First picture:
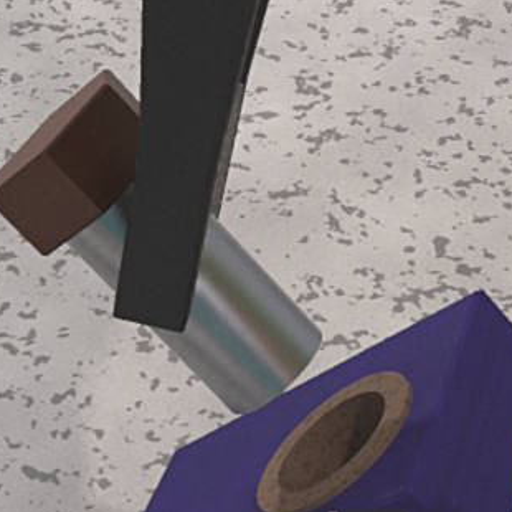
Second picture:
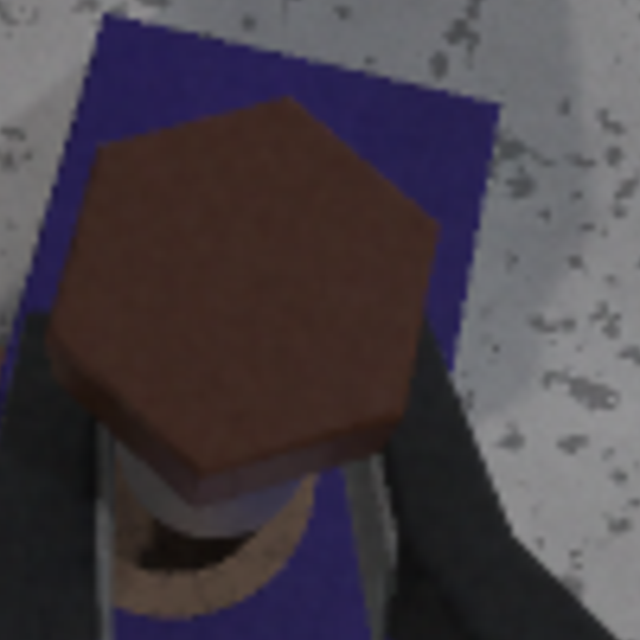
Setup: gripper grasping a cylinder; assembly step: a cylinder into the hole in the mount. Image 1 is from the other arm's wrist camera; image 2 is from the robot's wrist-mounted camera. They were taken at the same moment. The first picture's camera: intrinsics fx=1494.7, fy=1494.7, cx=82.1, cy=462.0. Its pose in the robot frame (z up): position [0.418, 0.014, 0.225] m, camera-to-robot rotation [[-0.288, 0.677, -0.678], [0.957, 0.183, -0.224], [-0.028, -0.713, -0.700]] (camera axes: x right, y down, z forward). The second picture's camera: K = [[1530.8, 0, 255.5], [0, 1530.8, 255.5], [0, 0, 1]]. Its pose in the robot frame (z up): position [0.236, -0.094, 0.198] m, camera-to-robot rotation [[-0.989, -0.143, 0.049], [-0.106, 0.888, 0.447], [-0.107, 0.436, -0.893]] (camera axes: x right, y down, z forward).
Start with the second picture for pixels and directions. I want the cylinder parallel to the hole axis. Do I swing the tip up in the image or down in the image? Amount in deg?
0°
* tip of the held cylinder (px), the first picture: x=275, y=370
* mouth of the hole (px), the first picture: x=330, y=441
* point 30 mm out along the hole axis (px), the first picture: x=199, y=304
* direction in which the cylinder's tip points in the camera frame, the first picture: [0.69, 0.67, 0.28]
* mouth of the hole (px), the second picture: x=174, y=471
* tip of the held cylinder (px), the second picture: x=214, y=442
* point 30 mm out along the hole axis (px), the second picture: x=180, y=402
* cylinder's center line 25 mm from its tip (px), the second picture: x=227, y=375
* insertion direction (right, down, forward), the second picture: [-0.07, 0.33, 0.94]
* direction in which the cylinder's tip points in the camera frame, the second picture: [-0.07, 0.33, 0.94]
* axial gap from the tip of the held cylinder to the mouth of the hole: 13.2 mm
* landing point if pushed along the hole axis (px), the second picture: x=209, y=469
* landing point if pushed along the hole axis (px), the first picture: x=331, y=429
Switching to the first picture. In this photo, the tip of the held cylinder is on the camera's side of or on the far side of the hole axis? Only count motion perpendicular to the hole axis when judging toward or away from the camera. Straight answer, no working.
far side
